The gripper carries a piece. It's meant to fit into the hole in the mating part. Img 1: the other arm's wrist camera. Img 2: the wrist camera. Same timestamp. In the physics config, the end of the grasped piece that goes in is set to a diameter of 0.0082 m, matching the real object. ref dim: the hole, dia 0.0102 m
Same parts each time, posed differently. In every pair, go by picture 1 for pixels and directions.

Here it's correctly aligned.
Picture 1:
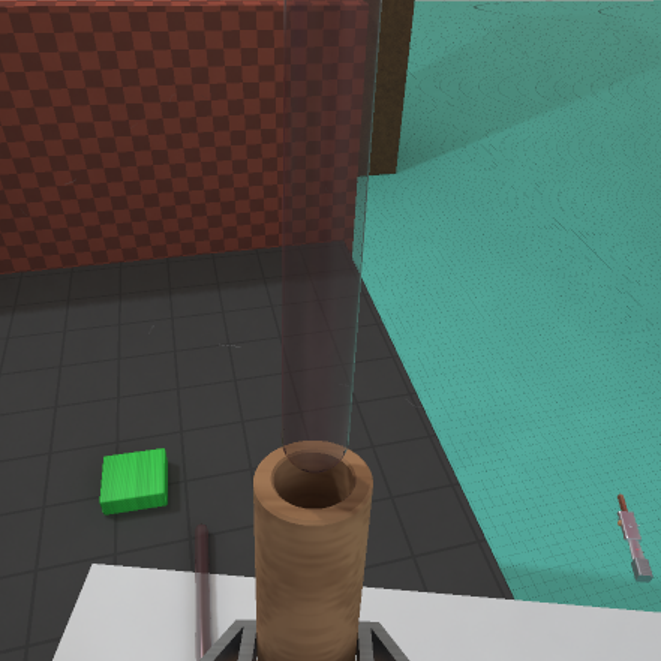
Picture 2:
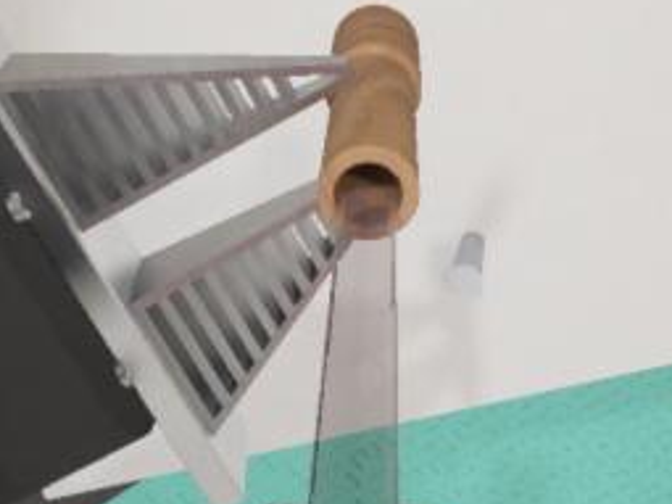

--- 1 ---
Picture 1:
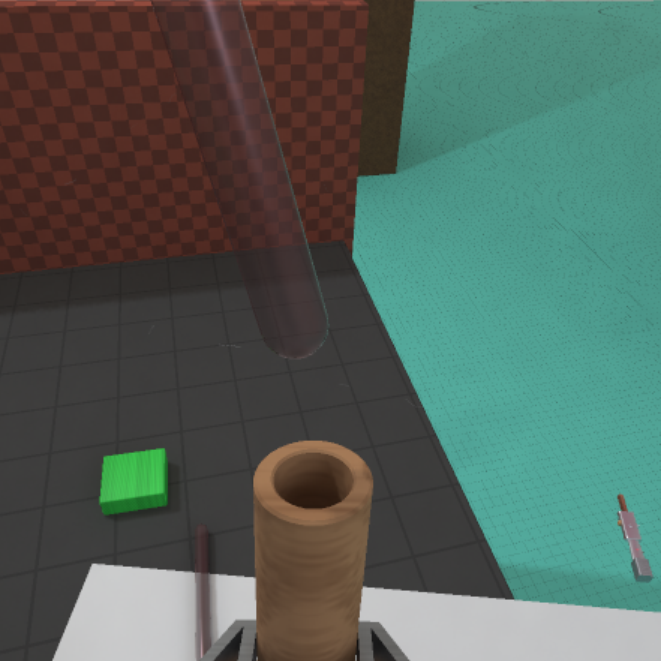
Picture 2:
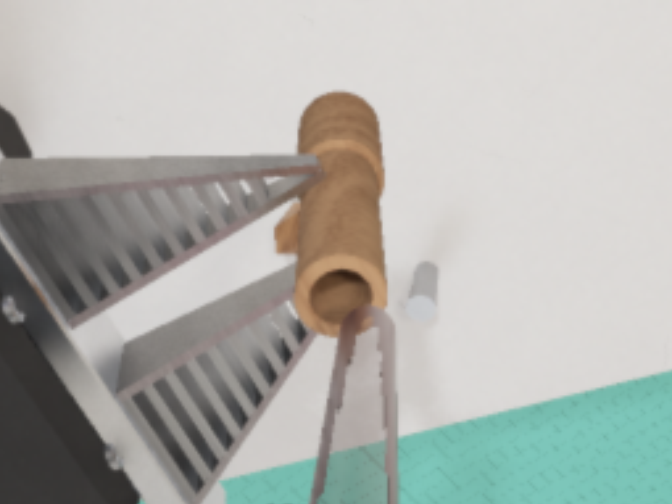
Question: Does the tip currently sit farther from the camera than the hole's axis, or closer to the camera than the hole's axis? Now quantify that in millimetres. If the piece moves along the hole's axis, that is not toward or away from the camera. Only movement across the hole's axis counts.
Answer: farther, 5.3 mm
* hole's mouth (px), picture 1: [313, 477]
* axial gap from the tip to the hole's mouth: 15.0 mm

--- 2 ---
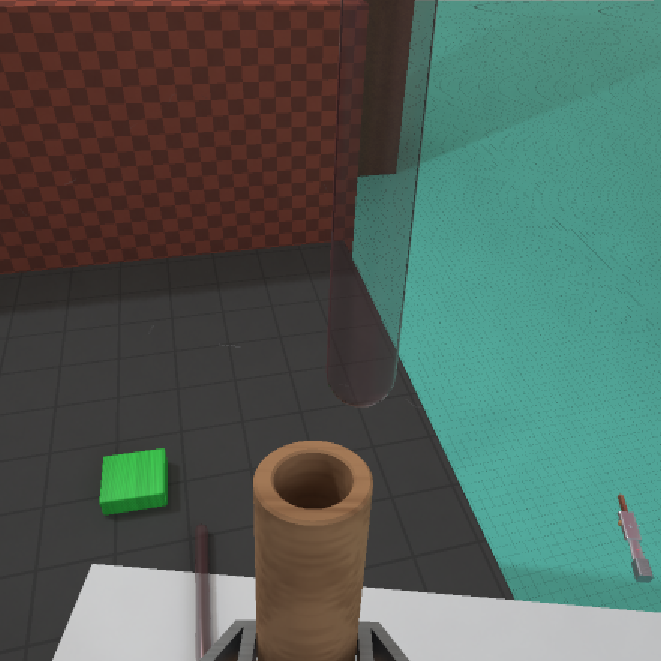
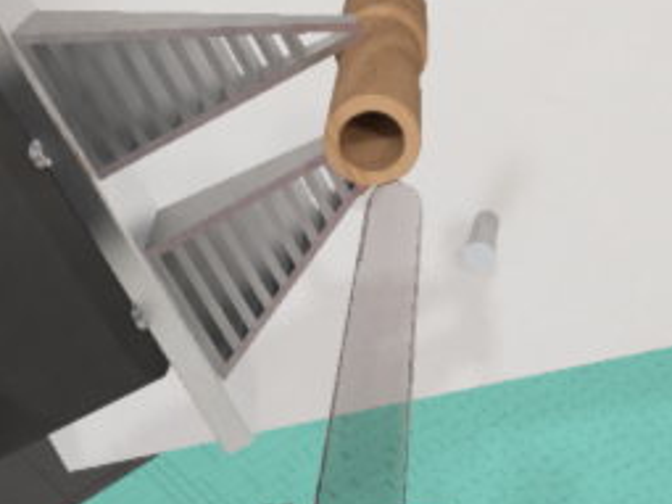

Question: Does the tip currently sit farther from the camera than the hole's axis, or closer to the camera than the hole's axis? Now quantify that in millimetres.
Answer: farther, 2.0 mm
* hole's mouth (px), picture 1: [313, 477]
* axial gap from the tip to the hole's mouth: 11.1 mm

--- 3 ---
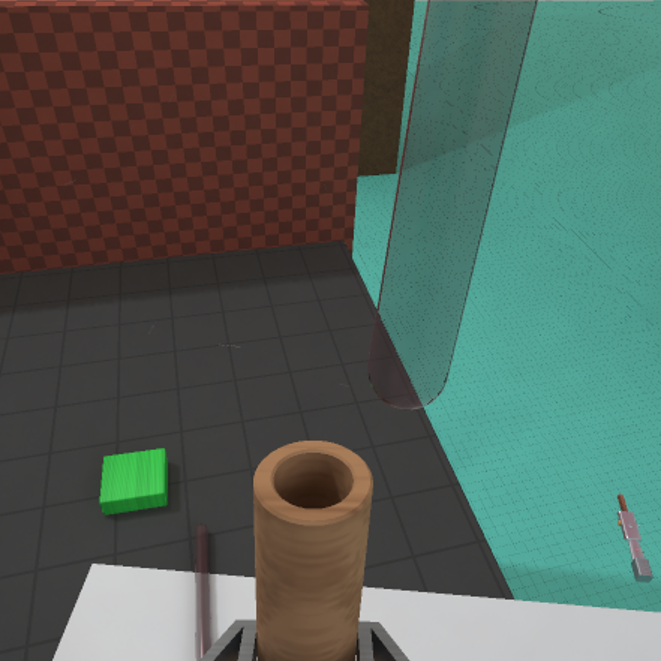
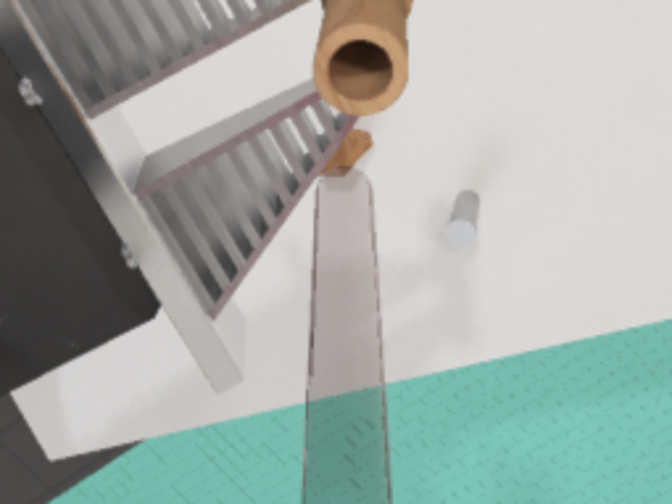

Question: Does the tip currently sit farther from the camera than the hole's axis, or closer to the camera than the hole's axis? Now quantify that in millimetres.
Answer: closer, 5.8 mm
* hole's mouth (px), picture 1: [313, 477]
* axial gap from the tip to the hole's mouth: 17.0 mm
